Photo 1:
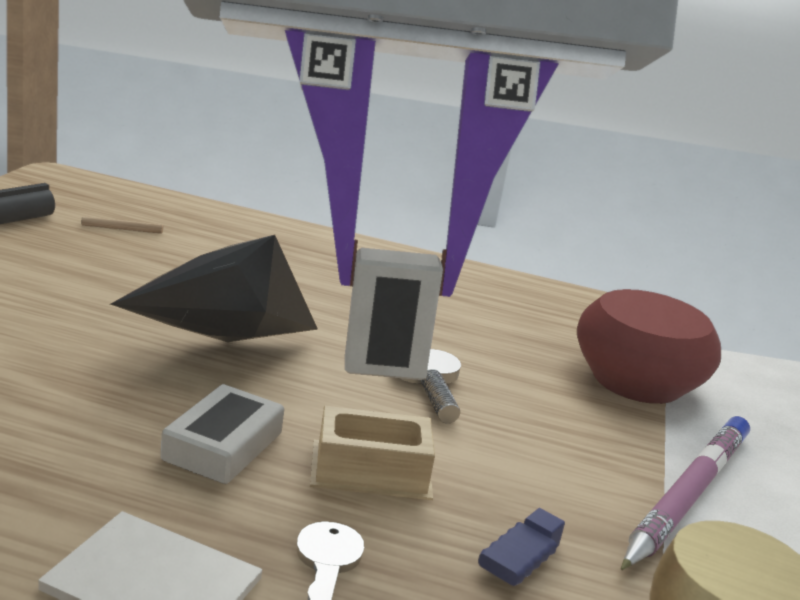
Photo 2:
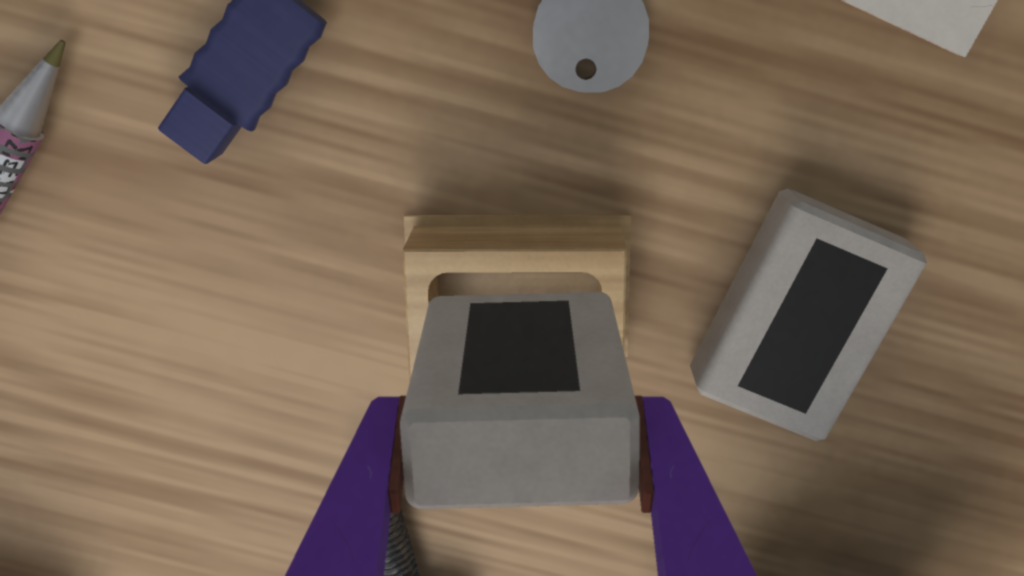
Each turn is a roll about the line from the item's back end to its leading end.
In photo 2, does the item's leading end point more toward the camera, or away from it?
away
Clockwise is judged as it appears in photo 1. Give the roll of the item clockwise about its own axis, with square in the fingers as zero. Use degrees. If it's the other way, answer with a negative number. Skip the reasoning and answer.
-2
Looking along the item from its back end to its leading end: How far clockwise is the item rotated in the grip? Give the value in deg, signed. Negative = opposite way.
-2
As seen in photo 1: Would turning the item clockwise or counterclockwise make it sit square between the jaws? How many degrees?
clockwise, 2°
